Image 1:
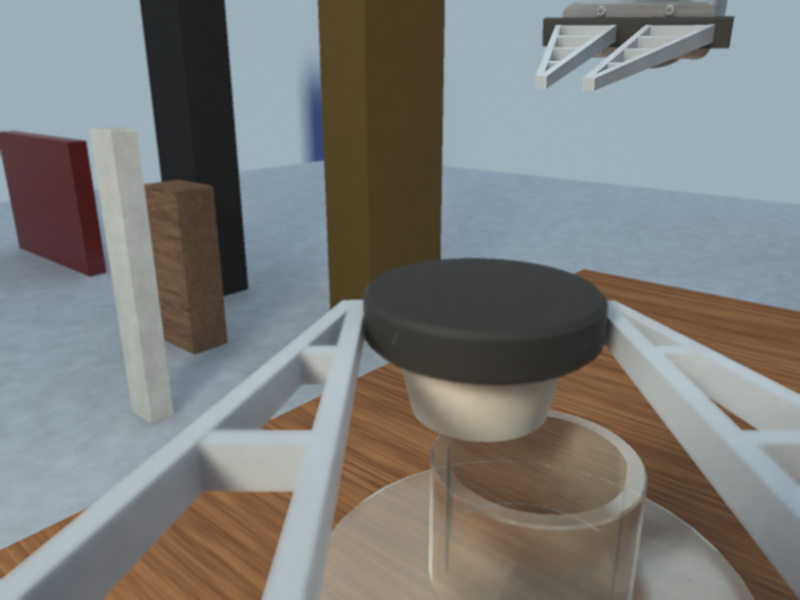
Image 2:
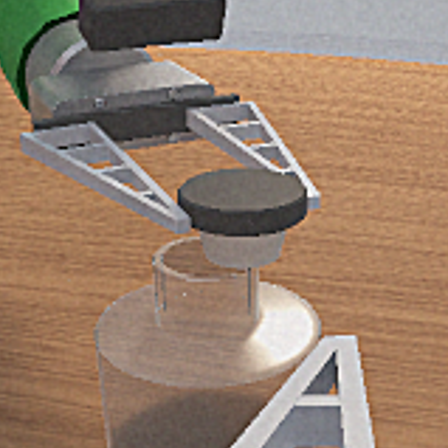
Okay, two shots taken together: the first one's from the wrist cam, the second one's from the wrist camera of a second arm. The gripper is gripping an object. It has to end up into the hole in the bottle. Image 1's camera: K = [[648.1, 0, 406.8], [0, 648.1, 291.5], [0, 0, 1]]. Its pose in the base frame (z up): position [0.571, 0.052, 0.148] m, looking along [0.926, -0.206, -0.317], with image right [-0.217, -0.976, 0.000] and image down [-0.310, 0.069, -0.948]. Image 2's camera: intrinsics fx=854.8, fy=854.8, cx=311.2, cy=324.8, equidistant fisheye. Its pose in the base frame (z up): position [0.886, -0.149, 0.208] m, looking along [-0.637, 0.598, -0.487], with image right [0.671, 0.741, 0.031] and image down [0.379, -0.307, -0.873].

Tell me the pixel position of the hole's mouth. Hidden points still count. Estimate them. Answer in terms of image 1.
(536, 457)
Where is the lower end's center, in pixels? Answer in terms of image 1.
(478, 405)
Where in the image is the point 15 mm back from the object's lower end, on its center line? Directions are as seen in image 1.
(481, 332)
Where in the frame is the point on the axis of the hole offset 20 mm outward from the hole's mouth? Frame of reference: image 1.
(543, 353)
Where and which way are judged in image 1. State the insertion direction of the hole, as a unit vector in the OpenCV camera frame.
[0.00, 0.95, 0.32]
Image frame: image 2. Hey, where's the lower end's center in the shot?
(242, 252)
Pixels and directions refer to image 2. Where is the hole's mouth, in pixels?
(205, 256)
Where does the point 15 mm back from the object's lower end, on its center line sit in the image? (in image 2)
(242, 211)
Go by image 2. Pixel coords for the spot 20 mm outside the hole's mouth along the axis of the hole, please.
(204, 202)
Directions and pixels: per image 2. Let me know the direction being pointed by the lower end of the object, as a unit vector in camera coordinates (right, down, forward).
[-0.03, 0.87, 0.49]
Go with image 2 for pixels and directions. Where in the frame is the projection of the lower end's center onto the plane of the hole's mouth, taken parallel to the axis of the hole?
(242, 263)
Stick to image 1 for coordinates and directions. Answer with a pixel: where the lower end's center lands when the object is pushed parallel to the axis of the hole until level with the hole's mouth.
(478, 425)
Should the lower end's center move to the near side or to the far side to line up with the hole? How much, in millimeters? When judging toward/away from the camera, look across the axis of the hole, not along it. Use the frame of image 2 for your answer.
7 mm to the far side
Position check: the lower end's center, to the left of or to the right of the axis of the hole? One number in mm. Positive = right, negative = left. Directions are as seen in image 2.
13
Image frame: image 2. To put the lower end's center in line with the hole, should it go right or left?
left
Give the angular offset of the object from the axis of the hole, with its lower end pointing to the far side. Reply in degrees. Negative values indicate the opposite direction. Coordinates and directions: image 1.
0
